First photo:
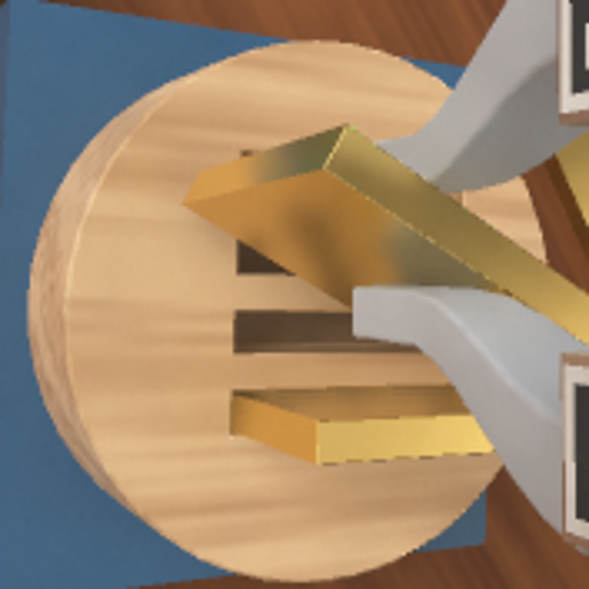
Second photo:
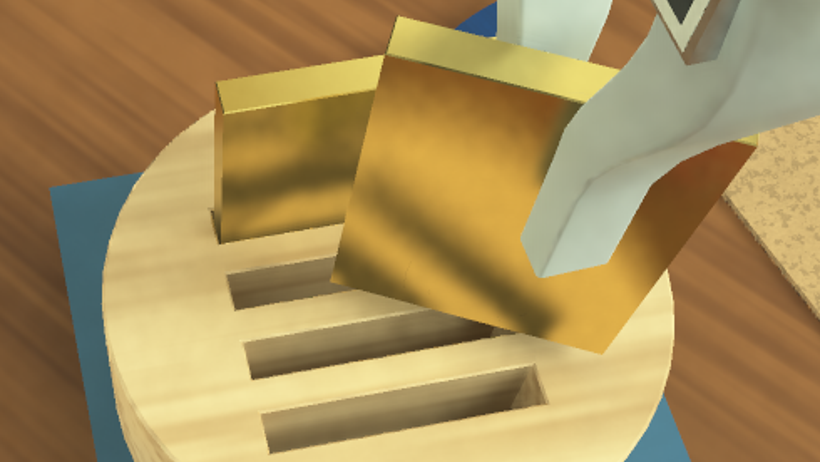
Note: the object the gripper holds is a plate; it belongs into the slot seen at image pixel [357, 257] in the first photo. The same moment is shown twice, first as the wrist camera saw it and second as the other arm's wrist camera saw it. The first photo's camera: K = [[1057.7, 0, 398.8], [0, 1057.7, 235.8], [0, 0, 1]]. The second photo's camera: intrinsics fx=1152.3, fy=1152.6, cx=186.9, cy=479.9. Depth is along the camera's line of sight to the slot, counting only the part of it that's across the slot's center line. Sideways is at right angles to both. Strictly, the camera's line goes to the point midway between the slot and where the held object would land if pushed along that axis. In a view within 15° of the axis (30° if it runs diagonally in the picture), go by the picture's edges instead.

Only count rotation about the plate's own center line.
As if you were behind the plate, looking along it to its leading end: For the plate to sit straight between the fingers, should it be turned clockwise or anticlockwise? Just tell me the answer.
Anticlockwise
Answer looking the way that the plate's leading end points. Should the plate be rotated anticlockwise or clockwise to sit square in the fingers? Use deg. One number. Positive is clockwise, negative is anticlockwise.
-31
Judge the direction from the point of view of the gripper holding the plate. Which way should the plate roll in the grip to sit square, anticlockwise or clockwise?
Anticlockwise
